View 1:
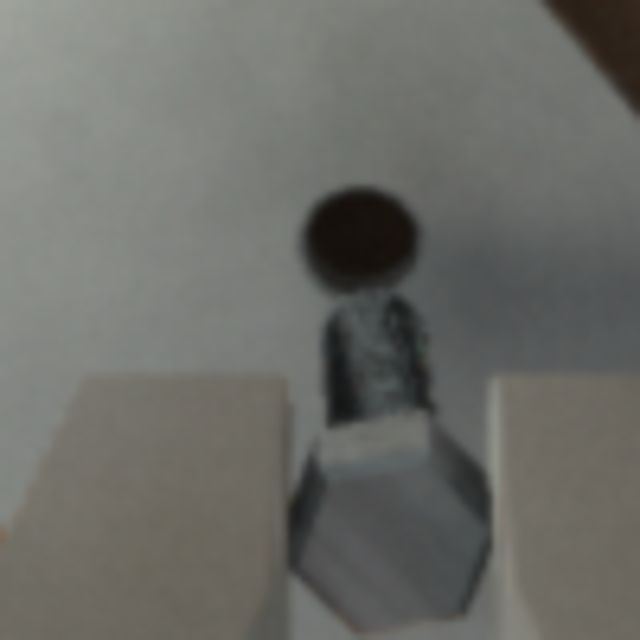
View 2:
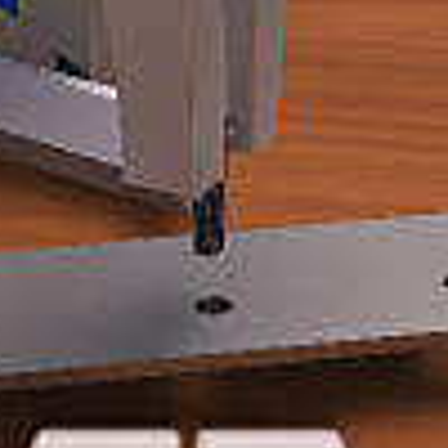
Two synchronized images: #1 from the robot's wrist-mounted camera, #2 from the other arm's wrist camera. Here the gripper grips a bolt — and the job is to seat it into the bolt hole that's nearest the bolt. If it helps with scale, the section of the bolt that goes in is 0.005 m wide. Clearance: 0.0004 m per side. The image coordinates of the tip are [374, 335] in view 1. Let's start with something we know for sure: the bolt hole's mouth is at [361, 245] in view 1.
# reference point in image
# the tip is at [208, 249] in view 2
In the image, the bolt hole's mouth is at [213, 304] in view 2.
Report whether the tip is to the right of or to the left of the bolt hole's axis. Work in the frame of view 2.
Left
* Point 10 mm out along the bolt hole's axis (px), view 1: [359, 332]
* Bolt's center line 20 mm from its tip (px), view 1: [393, 540]
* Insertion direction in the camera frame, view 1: [0.00, -0.32, 0.95]
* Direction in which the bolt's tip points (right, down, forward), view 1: [-0.05, -0.30, 0.95]
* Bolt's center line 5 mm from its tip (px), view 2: [208, 219]
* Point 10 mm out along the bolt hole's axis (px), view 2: [213, 243]
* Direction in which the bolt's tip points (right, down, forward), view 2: [0.00, 0.90, 0.45]
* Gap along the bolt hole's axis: 9 mm
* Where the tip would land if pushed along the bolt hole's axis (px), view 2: [208, 305]
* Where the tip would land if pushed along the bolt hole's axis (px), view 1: [374, 255]
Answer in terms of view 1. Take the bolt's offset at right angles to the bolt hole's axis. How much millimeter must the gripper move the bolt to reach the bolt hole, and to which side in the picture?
1 mm to the left
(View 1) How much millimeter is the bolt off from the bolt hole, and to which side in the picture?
1 mm to the right
